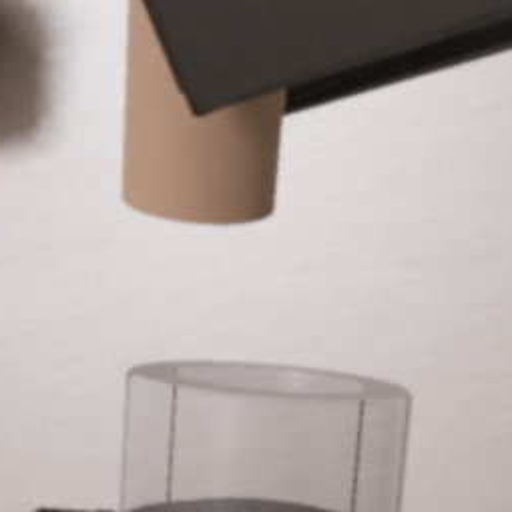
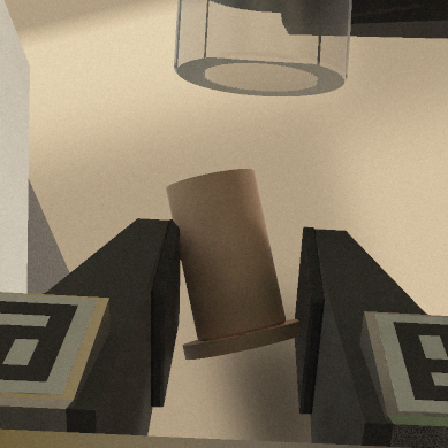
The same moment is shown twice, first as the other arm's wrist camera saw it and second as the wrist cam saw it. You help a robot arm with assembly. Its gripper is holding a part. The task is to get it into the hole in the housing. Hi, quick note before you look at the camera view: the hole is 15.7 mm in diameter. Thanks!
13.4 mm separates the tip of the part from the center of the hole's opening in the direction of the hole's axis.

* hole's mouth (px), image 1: (270, 378)
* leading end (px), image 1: (198, 202)
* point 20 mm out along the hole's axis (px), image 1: (289, 123)
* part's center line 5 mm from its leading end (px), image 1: (202, 141)
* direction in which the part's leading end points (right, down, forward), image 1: [-0.10, 0.87, 0.49]
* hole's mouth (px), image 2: (260, 78)
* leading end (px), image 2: (210, 179)
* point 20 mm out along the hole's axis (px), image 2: (252, 225)
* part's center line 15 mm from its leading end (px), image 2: (232, 282)
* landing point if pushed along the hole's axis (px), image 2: (215, 87)
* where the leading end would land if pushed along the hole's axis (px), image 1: (188, 363)
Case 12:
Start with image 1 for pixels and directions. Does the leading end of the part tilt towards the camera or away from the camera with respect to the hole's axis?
away
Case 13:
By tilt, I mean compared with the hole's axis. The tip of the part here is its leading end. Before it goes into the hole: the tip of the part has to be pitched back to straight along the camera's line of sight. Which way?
Toward the lens
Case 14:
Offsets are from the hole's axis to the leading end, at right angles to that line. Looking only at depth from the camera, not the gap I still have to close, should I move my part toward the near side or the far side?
Toward the near side.
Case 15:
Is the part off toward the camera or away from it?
away
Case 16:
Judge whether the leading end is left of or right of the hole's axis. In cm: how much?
0.68 cm left
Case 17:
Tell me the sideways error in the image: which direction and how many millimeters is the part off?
Left, 6.8 mm
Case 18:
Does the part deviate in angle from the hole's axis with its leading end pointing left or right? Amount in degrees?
0.5 degrees left
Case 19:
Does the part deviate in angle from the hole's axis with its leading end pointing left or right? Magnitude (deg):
0.5 degrees left
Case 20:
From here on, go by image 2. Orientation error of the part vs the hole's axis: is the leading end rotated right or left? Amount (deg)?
15.2 degrees left
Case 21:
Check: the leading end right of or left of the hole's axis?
left
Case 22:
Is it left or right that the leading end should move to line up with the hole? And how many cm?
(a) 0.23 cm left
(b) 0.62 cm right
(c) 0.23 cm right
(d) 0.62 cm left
b
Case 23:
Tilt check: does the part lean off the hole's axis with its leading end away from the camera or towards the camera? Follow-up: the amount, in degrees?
1.8 degrees away
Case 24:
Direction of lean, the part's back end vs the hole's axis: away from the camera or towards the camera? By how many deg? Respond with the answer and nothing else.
1.8 degrees towards
